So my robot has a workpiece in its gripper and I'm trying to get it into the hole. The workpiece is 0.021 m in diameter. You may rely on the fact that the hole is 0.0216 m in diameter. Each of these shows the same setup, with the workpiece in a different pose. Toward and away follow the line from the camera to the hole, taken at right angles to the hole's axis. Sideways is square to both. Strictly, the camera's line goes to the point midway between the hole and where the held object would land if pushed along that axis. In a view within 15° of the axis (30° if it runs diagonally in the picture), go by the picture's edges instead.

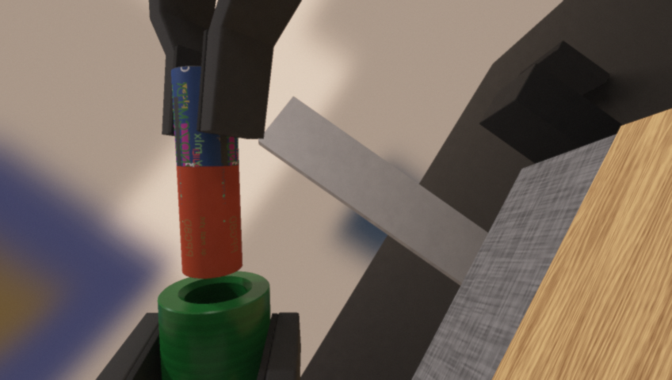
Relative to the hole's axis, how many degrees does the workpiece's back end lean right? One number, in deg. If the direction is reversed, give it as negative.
0

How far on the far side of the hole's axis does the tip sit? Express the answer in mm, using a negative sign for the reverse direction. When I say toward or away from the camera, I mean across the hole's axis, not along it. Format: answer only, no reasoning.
2.6

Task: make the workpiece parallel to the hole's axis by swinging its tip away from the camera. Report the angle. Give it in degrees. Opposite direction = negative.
-1

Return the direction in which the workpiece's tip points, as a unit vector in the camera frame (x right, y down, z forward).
[0.00, 0.99, 0.11]

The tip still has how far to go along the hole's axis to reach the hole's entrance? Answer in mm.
6.7 mm

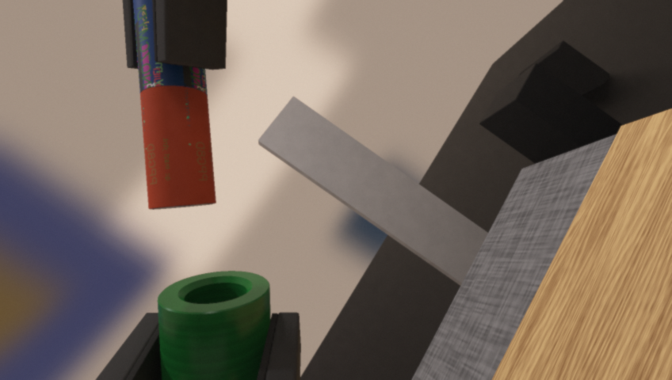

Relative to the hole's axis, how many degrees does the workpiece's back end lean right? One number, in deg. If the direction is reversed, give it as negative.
-2

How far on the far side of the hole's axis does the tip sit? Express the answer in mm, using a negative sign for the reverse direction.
-2.4

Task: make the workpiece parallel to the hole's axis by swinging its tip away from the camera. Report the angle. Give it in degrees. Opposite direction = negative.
9

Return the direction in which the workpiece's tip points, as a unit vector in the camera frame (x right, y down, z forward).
[0.10, 0.99, -0.04]

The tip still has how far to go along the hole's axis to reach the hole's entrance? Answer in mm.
31.0 mm

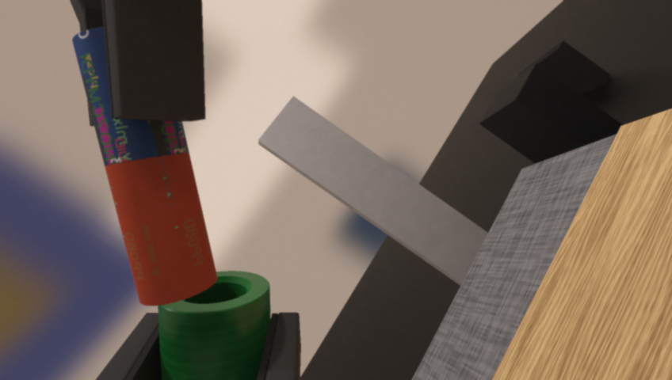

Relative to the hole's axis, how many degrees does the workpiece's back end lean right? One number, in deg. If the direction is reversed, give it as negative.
-10

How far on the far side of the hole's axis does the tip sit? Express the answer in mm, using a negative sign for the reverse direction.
-22.5

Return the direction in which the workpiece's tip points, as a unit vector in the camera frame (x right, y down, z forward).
[0.17, 0.98, 0.12]

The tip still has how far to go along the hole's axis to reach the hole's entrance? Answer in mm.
10.0 mm
